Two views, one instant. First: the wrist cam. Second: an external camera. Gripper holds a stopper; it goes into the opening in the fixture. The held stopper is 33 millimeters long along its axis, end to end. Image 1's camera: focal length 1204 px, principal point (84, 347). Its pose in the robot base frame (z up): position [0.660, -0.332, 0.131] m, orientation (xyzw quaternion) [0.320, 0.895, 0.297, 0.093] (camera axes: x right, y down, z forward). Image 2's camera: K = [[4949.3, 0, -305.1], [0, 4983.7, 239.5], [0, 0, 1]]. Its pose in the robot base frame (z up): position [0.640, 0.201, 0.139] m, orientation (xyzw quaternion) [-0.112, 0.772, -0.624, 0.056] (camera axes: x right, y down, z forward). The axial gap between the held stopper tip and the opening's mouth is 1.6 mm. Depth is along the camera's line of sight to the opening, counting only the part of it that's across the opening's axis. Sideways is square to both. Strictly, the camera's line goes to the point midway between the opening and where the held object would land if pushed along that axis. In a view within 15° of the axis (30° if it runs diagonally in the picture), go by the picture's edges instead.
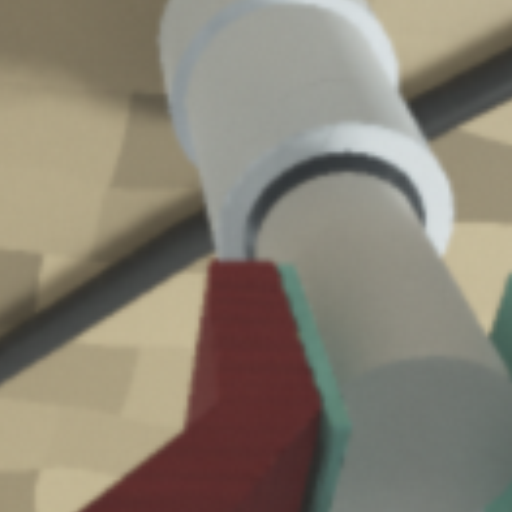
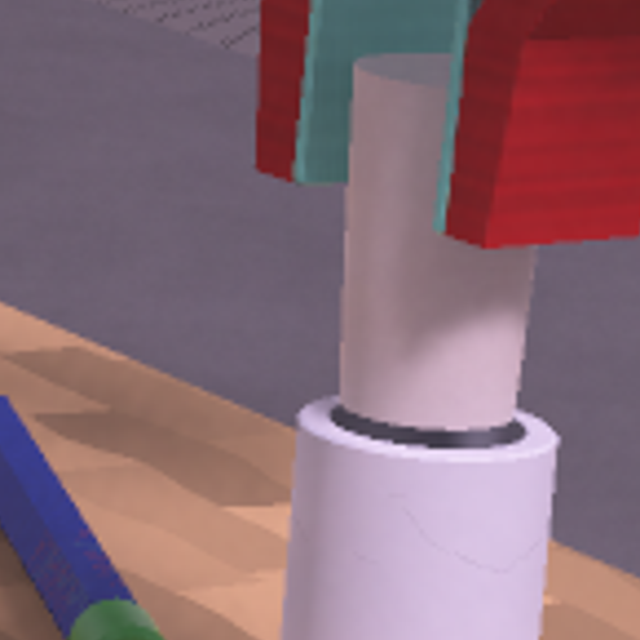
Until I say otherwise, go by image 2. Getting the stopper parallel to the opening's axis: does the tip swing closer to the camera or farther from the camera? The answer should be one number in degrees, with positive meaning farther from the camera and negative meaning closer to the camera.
0.3

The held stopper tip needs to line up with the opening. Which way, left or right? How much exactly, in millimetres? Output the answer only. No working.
0 mm

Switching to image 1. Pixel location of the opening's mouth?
(334, 233)

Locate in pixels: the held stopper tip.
(336, 244)

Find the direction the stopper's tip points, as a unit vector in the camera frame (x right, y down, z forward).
[-0.02, -0.59, 0.81]

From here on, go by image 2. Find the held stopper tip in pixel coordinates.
(426, 407)

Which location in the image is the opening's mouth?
(427, 423)

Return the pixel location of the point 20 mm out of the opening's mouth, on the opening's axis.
(445, 218)

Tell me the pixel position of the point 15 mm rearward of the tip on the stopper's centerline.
(439, 253)

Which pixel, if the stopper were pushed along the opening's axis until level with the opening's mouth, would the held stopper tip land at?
(424, 423)

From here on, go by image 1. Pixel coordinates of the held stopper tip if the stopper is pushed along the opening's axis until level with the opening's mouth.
(333, 236)
